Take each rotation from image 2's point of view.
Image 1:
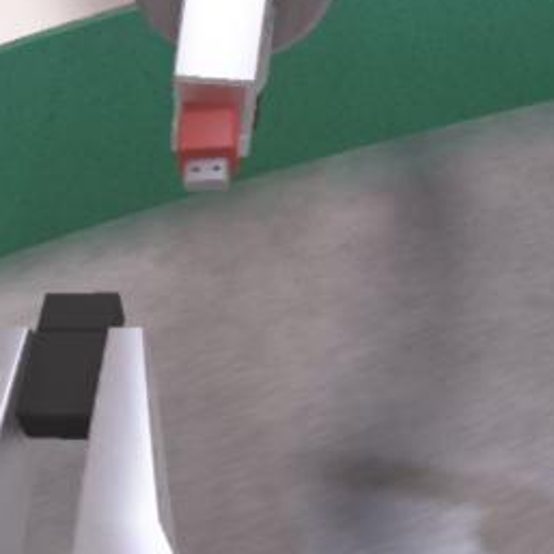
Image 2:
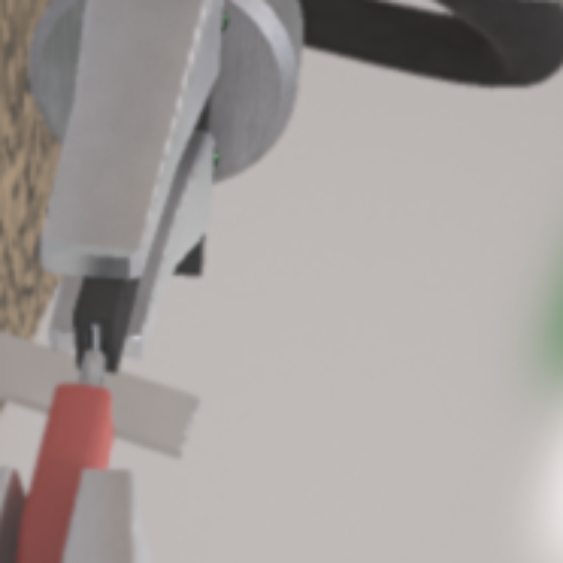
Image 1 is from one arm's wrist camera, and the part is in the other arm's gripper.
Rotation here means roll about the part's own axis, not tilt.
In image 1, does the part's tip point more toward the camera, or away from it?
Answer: Toward
